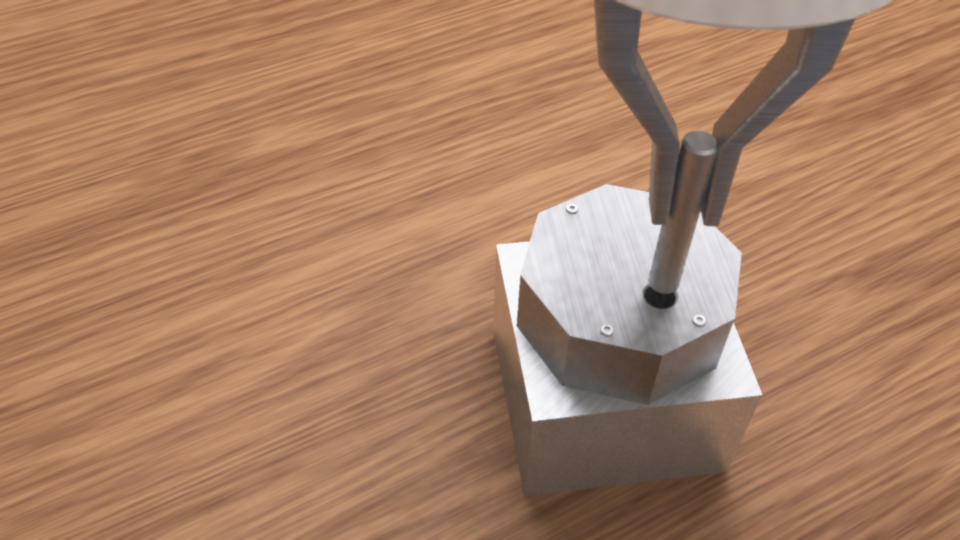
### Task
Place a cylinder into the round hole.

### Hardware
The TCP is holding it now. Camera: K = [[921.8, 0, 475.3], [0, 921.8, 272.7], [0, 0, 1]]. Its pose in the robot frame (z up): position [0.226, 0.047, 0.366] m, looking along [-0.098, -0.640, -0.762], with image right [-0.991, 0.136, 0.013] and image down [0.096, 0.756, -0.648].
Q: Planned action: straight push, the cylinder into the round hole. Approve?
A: Yes. It's lined up and straight, so guide it straight in.
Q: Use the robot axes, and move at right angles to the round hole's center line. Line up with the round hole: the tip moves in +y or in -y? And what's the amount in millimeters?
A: 0.0 mm
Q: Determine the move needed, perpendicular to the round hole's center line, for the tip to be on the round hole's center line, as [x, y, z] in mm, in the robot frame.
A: [-0.1, 0.0, 0.0]
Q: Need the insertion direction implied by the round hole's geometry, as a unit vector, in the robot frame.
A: [0.00, 0.00, -1.00]
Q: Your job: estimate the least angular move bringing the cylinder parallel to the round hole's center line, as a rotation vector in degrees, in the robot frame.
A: [0, 0, 0]
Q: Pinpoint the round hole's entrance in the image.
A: (660, 295)
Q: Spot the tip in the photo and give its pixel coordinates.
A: (663, 283)
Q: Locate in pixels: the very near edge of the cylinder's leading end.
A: (660, 292)
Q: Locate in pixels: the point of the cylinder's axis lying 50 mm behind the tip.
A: (693, 171)
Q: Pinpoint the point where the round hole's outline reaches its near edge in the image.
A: (657, 306)
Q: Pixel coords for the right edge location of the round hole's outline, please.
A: (676, 299)
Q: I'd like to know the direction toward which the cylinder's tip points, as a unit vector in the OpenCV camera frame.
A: [-0.02, 0.65, 0.76]
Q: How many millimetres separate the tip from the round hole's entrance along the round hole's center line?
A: 6.1 mm
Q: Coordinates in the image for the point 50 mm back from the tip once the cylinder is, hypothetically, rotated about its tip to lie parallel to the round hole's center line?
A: (692, 172)
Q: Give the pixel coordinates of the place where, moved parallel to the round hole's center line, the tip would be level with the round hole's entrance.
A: (660, 295)
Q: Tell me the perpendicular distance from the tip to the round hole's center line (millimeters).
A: 0.1 mm
